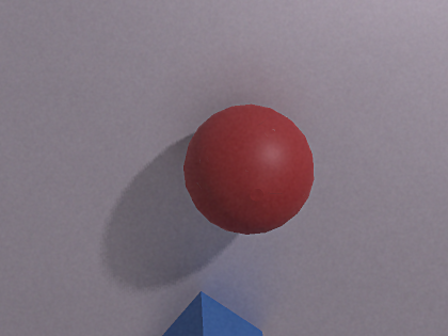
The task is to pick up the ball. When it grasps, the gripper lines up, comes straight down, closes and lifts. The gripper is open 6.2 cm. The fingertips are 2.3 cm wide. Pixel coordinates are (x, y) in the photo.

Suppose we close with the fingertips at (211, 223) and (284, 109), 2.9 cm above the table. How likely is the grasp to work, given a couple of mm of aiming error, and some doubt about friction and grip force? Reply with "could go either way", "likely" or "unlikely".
likely
